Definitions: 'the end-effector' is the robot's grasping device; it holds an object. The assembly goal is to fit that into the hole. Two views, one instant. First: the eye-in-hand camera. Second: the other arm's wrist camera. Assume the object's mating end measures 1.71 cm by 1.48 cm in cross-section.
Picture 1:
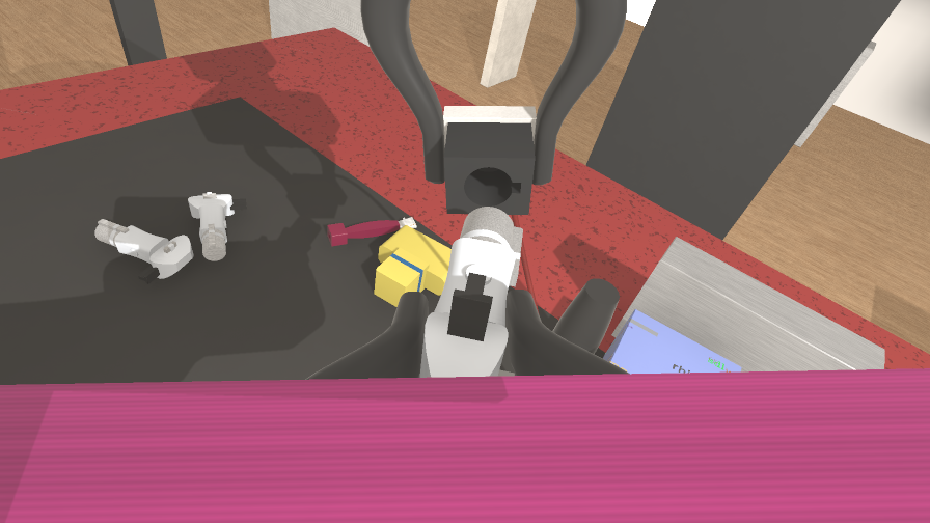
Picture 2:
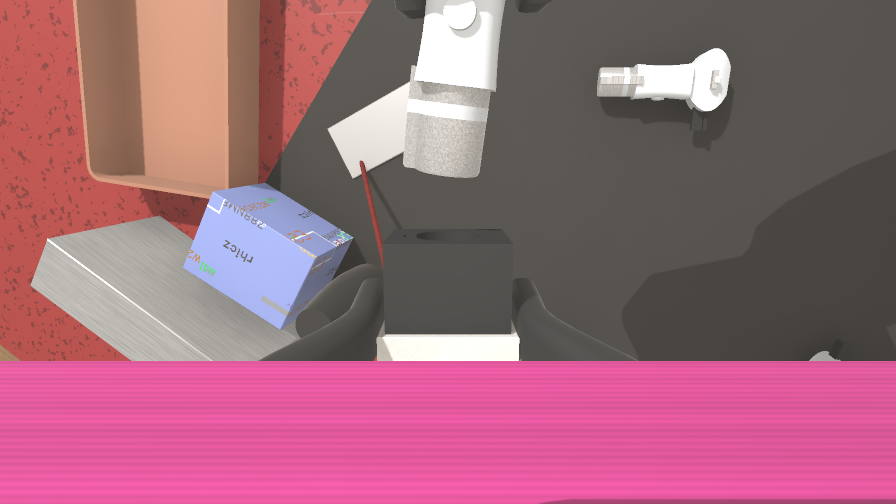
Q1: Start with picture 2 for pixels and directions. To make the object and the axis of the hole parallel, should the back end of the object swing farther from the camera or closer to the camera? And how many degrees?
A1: 7° farther
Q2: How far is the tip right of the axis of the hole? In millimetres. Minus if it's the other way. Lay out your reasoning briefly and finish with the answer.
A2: Tip at (446, 171), hole at (448, 235)
Gap along the axis ≈ 14.1 mm
Pushed straight in, it lands at (446, 233)
Its miss has a component of 1.4 px left
Scale that way ≈ 4.4 px/mm
Offset = 1.4 / 4.4 = 0.3 mm
=> -0.3
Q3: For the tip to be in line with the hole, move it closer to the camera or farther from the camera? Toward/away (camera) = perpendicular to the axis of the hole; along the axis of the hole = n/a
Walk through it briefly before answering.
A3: Picture 2: tip at (446, 171), hole at (448, 235)
Picture 1: tip at (489, 227), hole at (488, 187)
Let g be the gap along the axis, d the offset away from picture 2's camera, and s the offset to the right in picture 2
s ≈ -0.3 mm
In picture 2 it looks 14.4 mm out along the axis: 0.99 g + 0.15 d = 14.4
In picture 1 it looks 11.4 mm out along the axis: 0.61 g + 0.79 d - 0.01 s = 11.4
Solving: g = 14.0 mm, d = 3.6 mm
=> Closer
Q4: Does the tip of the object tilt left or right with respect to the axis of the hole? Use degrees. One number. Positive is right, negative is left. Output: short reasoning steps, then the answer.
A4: Tip at (446, 171)
30 mm back along its center line: (463, 26)
If it were straight, that would be at (446, 29)
The difference has a component of 17.0 px right
At about 4.77 px/mm, that's 17.0 / 4.77 = 3.6 mm
Its back end leans asin(3.6 / 30) = 7° that way, so its tip points left
=> -7
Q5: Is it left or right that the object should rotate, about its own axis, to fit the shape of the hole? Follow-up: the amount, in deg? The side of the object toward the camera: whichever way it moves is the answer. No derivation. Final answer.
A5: 7° right
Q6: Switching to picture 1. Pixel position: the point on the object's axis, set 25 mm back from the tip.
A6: (477, 283)
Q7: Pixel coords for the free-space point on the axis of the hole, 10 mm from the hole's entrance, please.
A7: (488, 208)
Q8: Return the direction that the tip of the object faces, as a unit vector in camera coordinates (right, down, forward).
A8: [0.16, -0.63, 0.76]
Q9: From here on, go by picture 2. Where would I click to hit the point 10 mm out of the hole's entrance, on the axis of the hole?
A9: (448, 190)
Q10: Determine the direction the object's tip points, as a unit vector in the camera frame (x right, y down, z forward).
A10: [-0.12, 0.94, 0.31]
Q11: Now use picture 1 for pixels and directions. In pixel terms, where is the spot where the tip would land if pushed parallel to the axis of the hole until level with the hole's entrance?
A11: (489, 196)
